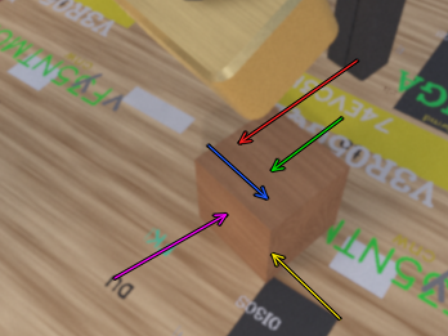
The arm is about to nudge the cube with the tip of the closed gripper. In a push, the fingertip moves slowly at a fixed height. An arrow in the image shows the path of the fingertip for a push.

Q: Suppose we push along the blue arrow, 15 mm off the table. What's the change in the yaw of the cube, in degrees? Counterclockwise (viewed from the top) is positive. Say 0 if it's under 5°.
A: 0
